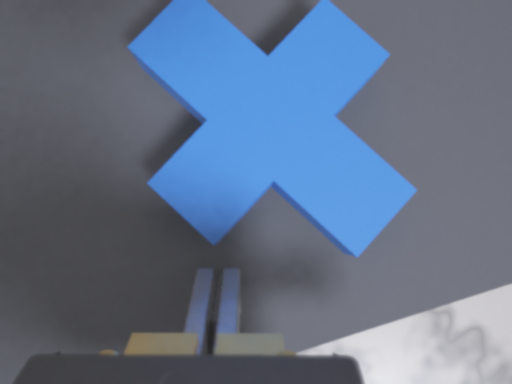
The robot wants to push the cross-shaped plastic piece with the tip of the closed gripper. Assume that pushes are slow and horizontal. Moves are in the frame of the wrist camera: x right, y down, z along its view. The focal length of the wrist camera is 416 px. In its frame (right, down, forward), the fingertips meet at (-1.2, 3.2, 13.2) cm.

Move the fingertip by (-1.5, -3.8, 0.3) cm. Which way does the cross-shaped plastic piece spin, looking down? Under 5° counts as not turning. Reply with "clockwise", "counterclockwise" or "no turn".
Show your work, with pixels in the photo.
The push goes from (219, 291) to (174, 171).
In the photo, it goes mostly up.
The center of mass is at (269, 124). Projected to the push's height, it's at (268, 128).
The push's line passes left of the center of mass.
Pushing up, left of the center of mass, turns it clockwise.
Answer: clockwise

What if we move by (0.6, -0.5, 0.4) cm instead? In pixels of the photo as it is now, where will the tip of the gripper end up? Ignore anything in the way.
(239, 273)

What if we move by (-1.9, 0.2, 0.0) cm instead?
(160, 297)
